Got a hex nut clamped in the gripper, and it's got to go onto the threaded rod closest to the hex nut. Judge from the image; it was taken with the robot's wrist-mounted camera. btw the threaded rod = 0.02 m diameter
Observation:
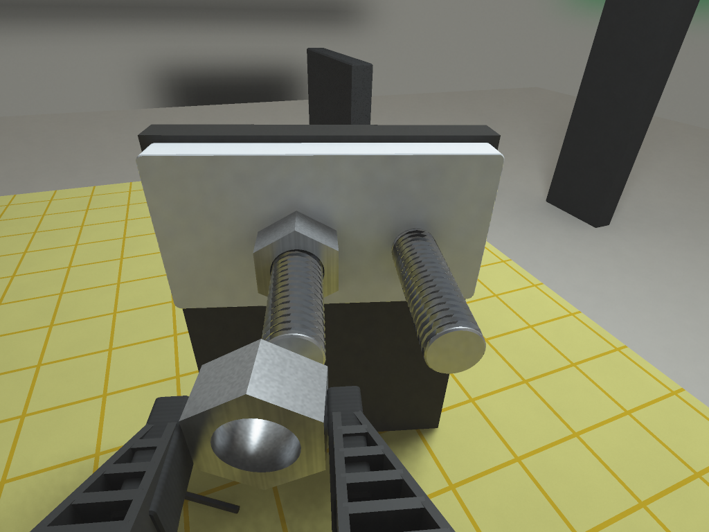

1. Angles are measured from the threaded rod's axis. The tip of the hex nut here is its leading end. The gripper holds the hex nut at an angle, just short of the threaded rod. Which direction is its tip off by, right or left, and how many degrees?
Right, 5 degrees

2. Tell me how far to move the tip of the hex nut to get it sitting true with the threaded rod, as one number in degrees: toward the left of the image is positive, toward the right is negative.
5°

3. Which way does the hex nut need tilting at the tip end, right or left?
Left

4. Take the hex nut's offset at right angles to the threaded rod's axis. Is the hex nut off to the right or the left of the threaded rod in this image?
The left

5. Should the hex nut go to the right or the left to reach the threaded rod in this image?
The right

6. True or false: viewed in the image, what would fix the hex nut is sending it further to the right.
True

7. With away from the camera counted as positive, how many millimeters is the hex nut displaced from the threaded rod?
-0.7 mm

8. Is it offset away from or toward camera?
Toward
